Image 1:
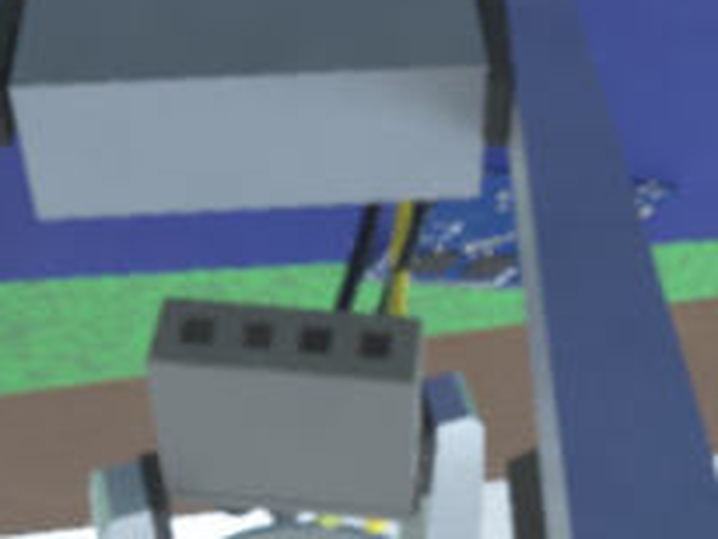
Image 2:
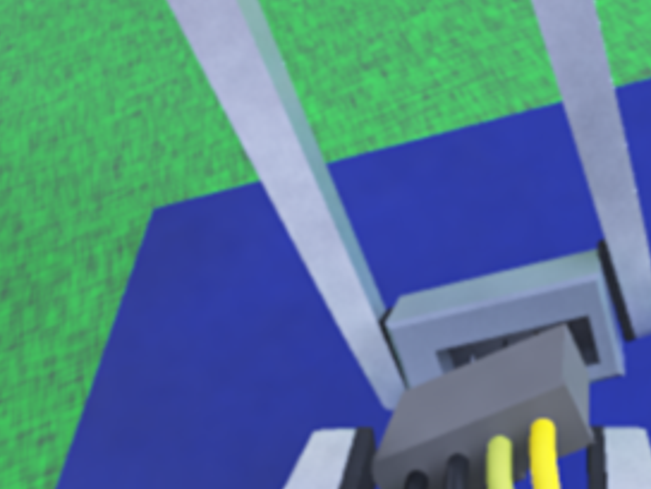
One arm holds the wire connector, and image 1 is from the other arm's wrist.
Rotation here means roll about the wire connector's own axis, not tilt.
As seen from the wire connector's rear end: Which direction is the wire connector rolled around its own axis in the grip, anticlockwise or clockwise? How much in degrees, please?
Anticlockwise, 24°
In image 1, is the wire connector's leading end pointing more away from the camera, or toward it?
Toward
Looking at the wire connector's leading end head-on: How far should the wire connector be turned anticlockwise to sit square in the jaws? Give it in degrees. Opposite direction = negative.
+24
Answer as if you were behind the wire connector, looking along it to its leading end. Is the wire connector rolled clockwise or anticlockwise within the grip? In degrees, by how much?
Anticlockwise, 24°
